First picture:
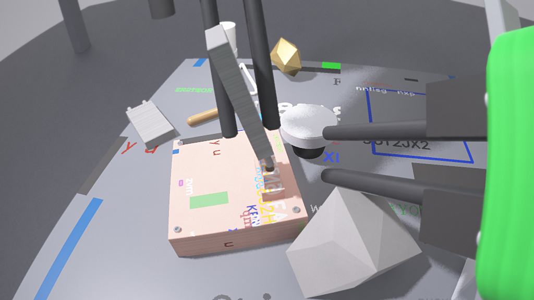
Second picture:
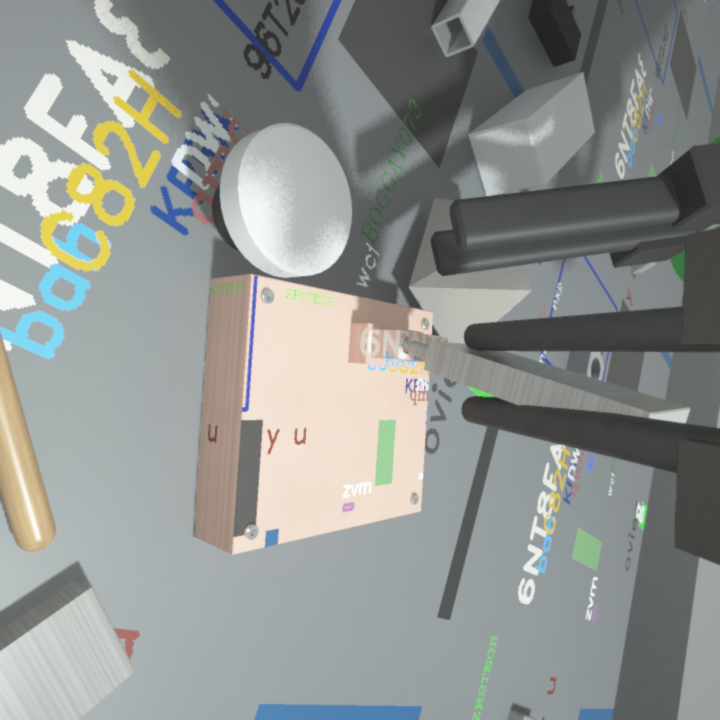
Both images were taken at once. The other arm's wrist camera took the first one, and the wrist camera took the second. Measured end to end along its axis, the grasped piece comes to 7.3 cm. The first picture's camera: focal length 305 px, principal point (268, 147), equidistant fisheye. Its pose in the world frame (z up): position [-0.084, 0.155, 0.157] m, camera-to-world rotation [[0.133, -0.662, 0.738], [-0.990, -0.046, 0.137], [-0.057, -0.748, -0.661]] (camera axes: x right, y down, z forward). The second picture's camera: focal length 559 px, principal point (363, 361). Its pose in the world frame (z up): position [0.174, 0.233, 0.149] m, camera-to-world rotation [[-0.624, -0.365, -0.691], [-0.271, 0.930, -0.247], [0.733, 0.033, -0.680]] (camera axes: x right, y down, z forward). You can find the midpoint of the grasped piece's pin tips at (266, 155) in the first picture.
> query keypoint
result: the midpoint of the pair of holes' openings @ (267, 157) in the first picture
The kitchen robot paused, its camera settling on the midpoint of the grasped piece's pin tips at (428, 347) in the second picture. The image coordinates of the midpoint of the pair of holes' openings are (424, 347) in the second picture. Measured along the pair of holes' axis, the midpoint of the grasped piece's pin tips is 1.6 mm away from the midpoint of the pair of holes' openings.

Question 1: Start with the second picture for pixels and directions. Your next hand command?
Swing the grasped piece's tail end 14° up in the image and 3° away from the camera, pivoting on its tip. Turn it 3° clockwise, as seen from its tail end. Then slide it straight in.
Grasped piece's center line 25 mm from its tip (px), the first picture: (252, 121)
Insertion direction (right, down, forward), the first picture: [0.06, 0.75, 0.66]
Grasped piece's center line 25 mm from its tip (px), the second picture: (493, 369)
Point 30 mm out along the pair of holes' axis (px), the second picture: (508, 349)
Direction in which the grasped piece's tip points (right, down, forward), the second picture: [-0.68, -0.27, 0.69]
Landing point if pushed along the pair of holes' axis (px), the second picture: (424, 347)
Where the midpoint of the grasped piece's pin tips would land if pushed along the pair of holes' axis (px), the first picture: (267, 157)
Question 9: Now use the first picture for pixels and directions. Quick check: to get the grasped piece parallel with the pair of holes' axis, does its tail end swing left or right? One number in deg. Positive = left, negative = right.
-14
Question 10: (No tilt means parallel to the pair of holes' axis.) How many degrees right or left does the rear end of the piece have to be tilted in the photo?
14° right.
